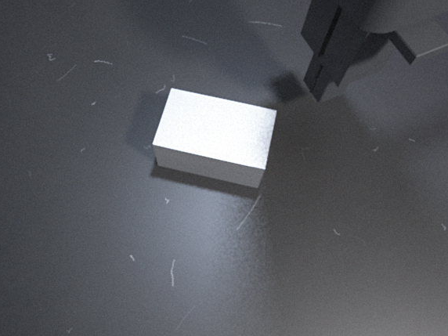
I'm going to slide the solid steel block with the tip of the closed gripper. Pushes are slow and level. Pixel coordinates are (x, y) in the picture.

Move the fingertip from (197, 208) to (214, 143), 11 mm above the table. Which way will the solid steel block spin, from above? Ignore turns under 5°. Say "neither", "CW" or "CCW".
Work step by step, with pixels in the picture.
In the picture, it goes mostly up.
The center of mass is at (215, 139).
The push's line passes through the center of mass.
Pushing up, through the center of mass, slides it with almost no turn.
Answer: neither
